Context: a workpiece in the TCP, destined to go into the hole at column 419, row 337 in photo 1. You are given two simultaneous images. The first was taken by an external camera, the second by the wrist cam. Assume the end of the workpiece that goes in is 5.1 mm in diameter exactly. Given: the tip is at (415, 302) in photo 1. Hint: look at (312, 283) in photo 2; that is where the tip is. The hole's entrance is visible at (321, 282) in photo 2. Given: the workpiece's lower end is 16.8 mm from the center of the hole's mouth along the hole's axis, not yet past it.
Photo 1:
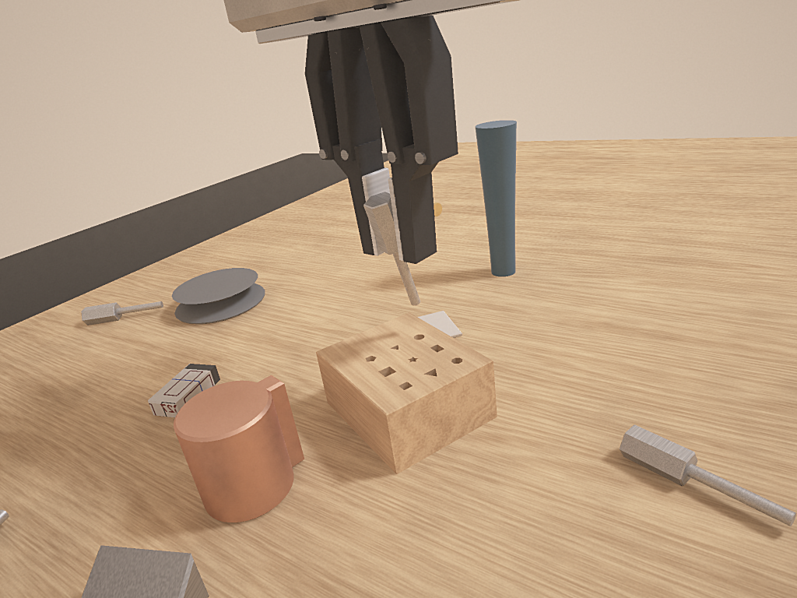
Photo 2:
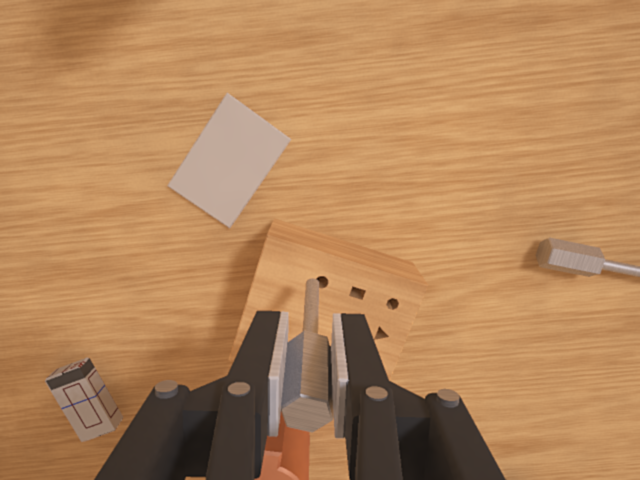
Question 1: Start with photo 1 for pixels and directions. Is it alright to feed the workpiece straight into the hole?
Not yet. Swing the workpiece's tail end 10° right and 10° farther from the camera, pivoting on its tip. Shift the workpiece 0.6 mm left and 6.4 mm closer to the camera. Then push it straight in.
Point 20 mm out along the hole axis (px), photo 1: (414, 302)
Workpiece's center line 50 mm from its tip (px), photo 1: (386, 220)
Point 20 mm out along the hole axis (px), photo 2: (322, 300)
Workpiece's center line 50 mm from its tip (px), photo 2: (308, 383)
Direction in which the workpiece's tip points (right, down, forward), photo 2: [0.01, -0.48, 0.88]
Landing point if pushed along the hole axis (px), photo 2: (312, 270)
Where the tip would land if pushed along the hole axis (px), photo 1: (419, 330)
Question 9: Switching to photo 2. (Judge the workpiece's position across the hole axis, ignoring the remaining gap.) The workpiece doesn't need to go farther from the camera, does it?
Yes, it does.
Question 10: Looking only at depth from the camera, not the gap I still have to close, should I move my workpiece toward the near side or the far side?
Toward the far side.
